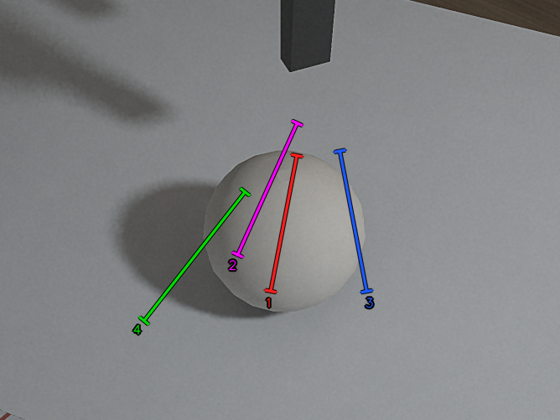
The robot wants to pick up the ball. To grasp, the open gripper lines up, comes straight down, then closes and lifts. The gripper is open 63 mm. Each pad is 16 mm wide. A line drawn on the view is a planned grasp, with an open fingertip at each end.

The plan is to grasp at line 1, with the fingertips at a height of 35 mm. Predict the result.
It's held firmly, and lifts cleanly.
